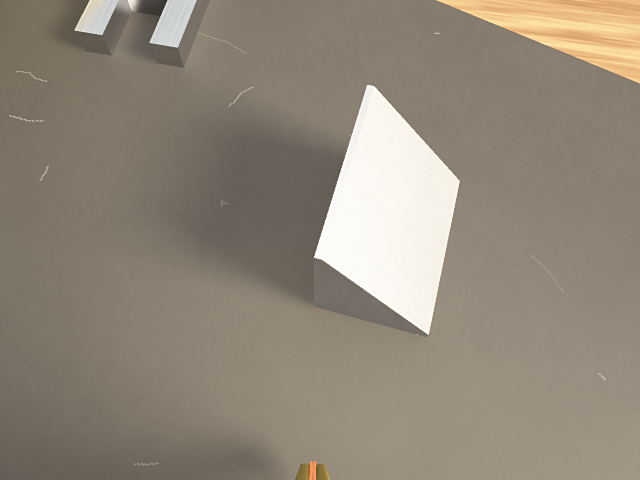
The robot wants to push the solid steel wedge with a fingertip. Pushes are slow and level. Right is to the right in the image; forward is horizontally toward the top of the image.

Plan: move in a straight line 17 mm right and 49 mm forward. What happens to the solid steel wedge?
It slides along with almost no turn.
